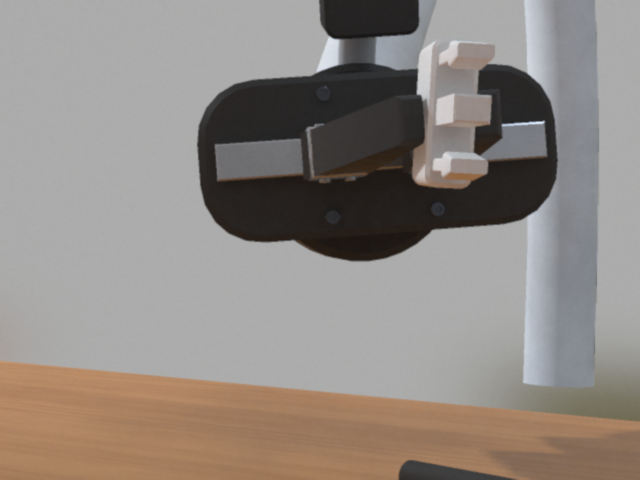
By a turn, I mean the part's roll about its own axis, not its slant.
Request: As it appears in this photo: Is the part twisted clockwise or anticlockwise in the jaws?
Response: clockwise

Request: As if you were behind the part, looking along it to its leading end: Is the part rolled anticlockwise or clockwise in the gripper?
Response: anticlockwise

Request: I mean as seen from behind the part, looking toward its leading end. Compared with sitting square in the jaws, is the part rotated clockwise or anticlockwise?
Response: anticlockwise

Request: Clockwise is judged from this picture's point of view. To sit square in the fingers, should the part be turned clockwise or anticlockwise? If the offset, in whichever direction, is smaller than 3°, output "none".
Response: anticlockwise
